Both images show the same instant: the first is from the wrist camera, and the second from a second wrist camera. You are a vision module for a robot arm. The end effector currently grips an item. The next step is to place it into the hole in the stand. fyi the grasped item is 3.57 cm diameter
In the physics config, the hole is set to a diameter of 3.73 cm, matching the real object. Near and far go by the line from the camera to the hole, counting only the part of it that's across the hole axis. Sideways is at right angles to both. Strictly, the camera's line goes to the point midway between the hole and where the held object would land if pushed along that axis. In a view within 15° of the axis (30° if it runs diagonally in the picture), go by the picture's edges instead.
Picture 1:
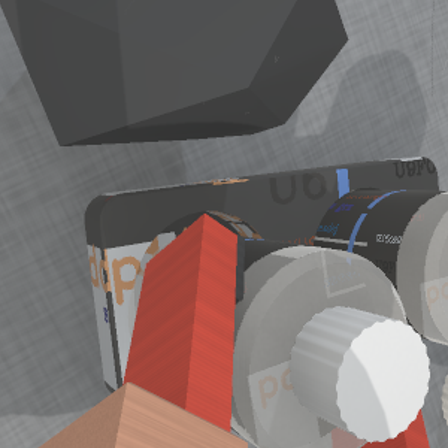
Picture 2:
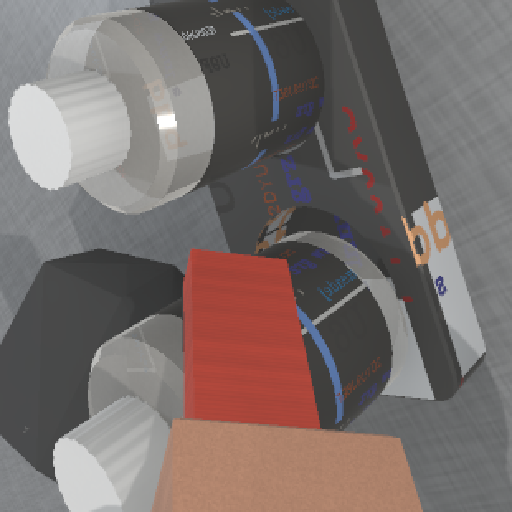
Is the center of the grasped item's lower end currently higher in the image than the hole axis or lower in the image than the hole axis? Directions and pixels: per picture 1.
Lower

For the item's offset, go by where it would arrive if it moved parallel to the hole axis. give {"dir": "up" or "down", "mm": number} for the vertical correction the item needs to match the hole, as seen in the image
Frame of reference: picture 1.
{"dir": "up", "mm": 4.8}

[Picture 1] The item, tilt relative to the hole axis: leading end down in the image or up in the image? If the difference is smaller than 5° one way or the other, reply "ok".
ok

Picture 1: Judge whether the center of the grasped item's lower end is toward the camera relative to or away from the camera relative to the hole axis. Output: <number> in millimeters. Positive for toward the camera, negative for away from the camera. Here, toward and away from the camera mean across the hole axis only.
+1.6

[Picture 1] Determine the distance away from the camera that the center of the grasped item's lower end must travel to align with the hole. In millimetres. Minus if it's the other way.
+1.6

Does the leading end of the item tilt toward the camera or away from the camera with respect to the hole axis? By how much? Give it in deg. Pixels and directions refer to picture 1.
0°
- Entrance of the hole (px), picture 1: (209, 289)
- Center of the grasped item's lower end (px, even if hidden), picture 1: (198, 307)
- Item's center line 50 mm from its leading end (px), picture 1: (325, 357)
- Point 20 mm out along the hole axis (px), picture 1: (250, 302)
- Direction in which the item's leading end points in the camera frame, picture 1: [-0.49, -0.03, 0.87]
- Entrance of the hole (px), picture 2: (321, 289)
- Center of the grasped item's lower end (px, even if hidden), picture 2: (335, 308)
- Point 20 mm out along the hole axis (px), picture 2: (262, 330)
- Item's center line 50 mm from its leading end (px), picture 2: (161, 439)
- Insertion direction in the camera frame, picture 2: [0.68, -0.23, 0.69]
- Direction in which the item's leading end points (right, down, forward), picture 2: [0.68, -0.23, 0.69]
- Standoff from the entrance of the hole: 1.4 mm
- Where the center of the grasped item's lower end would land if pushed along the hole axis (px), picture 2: (339, 305)
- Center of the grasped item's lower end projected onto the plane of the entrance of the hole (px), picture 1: (196, 306)
